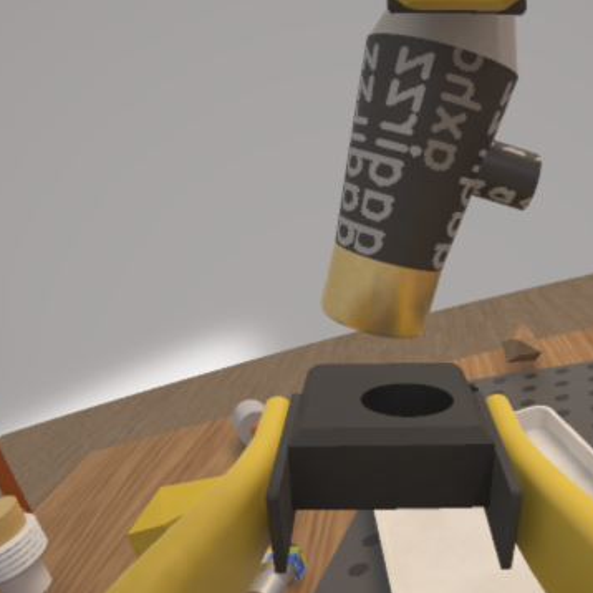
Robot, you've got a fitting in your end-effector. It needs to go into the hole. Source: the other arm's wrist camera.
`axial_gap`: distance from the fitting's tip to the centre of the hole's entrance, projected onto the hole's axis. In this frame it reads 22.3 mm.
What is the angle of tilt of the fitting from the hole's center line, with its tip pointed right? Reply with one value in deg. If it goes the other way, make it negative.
-15
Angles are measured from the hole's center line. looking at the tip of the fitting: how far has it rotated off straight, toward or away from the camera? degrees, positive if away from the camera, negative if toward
+2°
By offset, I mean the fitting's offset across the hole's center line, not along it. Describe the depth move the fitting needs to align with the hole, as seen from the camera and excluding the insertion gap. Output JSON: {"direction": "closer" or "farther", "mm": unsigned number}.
{"direction": "farther", "mm": 23.3}
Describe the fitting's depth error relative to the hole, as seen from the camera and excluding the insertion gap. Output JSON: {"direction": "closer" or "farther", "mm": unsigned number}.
{"direction": "closer", "mm": 23.3}
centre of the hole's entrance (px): (407, 399)
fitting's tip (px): (371, 319)
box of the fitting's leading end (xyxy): [322, 301, 420, 339]
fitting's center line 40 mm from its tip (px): (440, 66)
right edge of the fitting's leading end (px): (420, 331)
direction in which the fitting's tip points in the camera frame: [-0.25, 0.88, 0.41]
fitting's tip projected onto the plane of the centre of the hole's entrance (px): (372, 449)
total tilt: 15 deg
